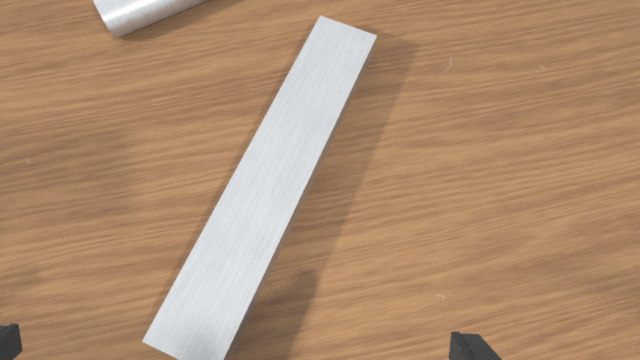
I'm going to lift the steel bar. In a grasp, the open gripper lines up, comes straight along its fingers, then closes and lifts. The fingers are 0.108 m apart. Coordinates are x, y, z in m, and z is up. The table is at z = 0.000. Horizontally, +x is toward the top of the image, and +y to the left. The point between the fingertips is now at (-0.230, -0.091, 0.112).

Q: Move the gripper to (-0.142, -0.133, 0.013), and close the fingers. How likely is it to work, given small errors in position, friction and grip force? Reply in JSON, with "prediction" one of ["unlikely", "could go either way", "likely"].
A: {"prediction": "unlikely"}

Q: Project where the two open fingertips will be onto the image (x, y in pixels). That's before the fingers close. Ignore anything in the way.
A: (255, 168) and (454, 172)
